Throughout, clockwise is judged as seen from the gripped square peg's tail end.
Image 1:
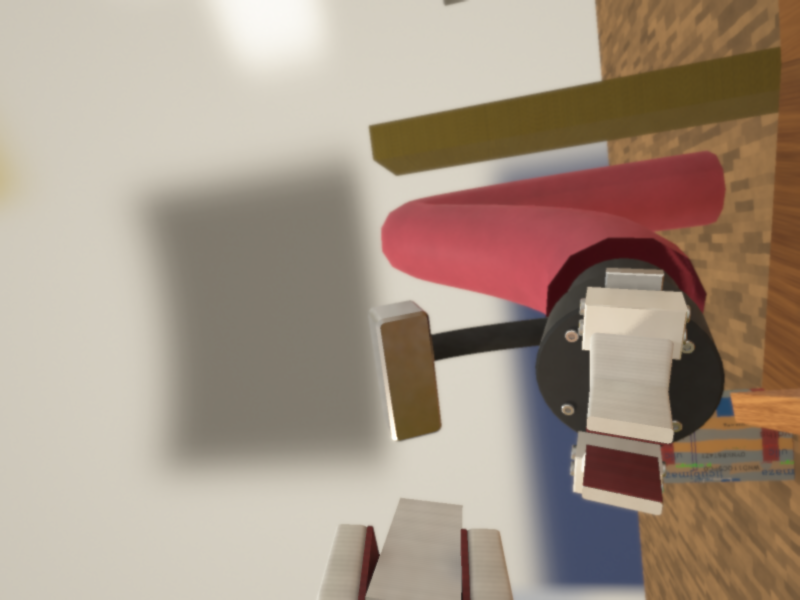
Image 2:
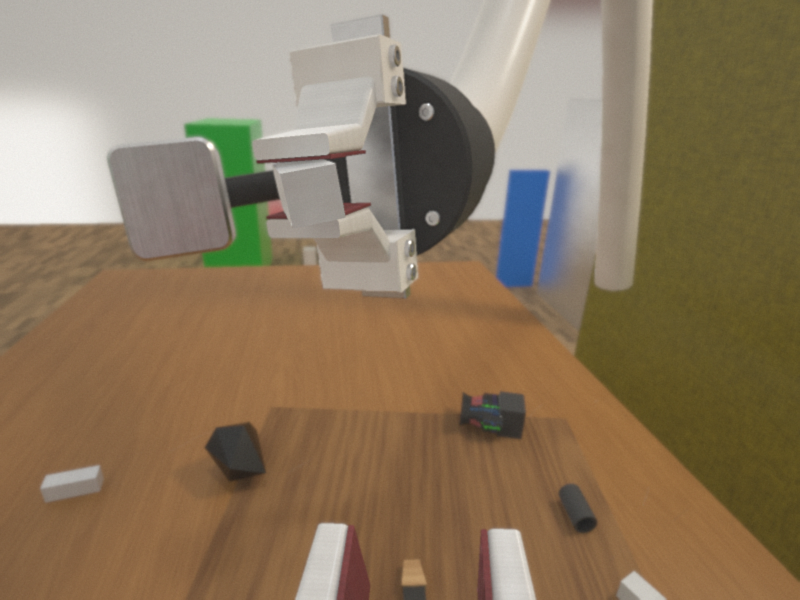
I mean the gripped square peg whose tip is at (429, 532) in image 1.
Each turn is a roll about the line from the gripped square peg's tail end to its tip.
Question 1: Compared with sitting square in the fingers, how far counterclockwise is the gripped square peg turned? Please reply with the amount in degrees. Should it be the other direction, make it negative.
-4
